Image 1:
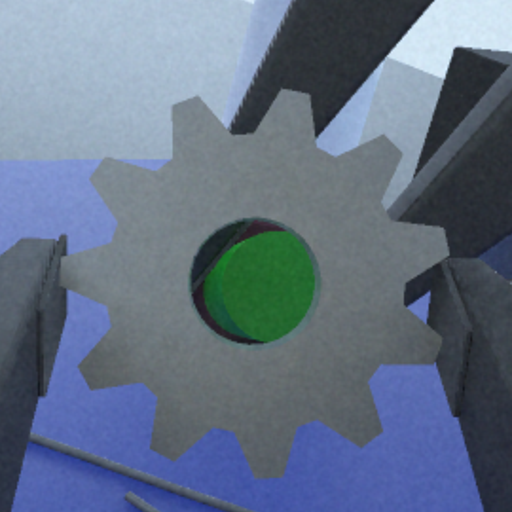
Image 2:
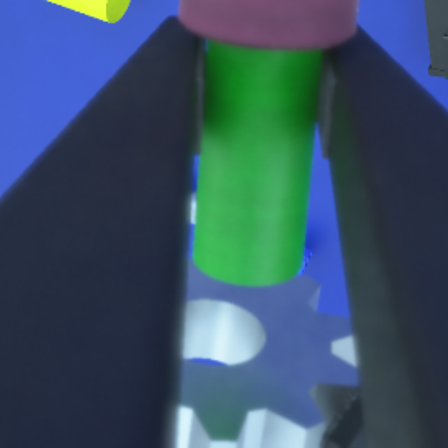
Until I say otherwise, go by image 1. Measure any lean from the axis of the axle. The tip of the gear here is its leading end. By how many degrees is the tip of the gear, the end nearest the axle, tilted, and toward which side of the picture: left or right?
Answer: 5° to the right

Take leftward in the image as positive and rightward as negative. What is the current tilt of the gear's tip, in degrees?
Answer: -5°

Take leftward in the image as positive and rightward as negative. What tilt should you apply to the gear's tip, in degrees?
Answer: 5°

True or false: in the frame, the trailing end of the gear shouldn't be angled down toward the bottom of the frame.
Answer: True

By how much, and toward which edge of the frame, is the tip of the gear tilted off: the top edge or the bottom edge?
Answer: 2° toward the top edge

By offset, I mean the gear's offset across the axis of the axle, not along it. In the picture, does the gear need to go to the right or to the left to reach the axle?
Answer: It needs to go to the right.

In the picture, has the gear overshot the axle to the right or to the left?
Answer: It has overshot to the left.

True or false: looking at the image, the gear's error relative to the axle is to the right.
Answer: False
